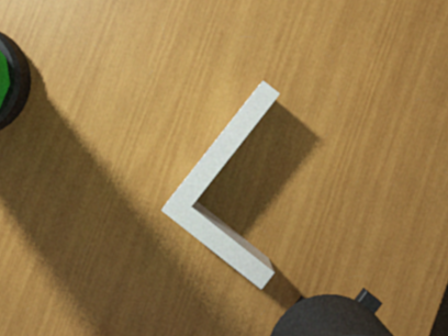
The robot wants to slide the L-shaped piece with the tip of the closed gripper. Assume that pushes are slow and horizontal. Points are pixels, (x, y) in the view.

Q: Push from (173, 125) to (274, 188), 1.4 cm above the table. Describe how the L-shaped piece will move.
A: It slides, and turns clockwise by about 40° (seen from above).

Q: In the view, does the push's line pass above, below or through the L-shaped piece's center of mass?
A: Above it

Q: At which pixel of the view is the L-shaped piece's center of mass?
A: (222, 186)

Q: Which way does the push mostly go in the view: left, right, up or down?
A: right
